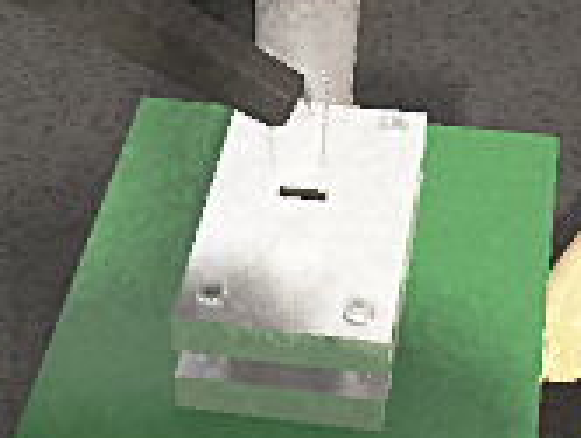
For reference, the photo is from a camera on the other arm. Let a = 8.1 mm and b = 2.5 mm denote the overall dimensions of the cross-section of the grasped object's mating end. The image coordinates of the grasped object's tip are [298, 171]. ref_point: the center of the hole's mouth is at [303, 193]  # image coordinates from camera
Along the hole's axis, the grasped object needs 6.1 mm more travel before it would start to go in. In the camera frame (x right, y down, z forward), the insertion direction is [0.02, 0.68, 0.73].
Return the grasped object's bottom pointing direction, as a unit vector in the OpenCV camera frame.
[-0.01, 0.70, 0.71]
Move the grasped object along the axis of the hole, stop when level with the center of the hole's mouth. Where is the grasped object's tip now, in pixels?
[297, 200]
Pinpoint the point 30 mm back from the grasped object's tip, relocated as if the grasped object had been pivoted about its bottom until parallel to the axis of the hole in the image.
[301, 16]
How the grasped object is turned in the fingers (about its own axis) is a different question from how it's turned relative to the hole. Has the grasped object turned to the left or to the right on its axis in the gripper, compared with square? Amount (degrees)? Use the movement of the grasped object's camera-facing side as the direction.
Hard to tell from this view: somewhere between 24.0° right and 52.0° right. A closer look or another angle would help.
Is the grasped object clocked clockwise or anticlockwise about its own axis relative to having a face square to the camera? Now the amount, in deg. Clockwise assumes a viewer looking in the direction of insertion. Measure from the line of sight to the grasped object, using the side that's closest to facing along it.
Can't tell exactly from this view: somewhere between 8.0° anticlockwise and 36.0° anticlockwise. A closer look or another angle would help.
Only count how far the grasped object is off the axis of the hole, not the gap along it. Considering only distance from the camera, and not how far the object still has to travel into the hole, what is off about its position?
It is too close to the camera
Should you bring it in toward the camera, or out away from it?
Out away from it
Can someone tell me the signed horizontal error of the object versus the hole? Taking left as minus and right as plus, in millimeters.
-0.9 mm
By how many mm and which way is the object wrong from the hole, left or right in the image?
0.9 mm left
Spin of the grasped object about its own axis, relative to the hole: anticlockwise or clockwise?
anticlockwise
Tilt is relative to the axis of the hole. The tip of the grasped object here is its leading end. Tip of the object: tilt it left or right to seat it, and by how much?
Right by 1.8°
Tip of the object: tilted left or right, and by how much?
Left by 1.8°
